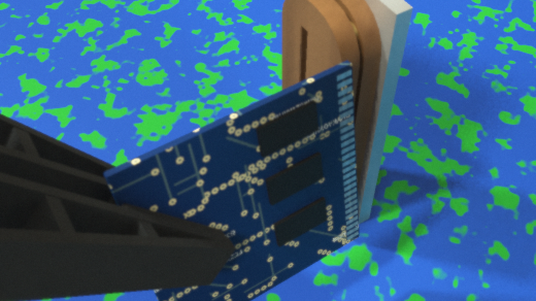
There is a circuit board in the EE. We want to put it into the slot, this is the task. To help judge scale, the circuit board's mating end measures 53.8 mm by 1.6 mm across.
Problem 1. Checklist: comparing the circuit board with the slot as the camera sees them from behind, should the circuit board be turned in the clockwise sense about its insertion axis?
Yes
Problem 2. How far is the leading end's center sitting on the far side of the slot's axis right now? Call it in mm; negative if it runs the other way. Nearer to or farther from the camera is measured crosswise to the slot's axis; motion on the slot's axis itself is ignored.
-19.5
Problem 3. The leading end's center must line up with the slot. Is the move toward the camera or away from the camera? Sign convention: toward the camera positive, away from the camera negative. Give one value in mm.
-19.5
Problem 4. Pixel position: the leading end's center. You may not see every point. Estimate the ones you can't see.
(354, 159)
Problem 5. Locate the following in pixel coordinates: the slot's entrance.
(301, 110)
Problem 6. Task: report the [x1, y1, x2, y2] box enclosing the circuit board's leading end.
[348, 62, 359, 234]
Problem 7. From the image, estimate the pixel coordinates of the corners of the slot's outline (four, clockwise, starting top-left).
(301, 26), (306, 32), (300, 175), (296, 170)
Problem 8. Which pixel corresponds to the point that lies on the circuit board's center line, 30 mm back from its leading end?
(242, 218)
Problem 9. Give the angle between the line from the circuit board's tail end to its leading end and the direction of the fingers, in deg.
49 degrees
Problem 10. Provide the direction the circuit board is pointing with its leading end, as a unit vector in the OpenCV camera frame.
[0.84, -0.42, 0.34]
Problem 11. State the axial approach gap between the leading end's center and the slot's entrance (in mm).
1.5 mm
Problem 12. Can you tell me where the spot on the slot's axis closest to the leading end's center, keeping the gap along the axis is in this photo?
(296, 113)
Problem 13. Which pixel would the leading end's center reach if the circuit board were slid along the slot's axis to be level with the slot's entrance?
(359, 156)
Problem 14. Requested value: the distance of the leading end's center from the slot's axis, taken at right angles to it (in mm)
25.5 mm
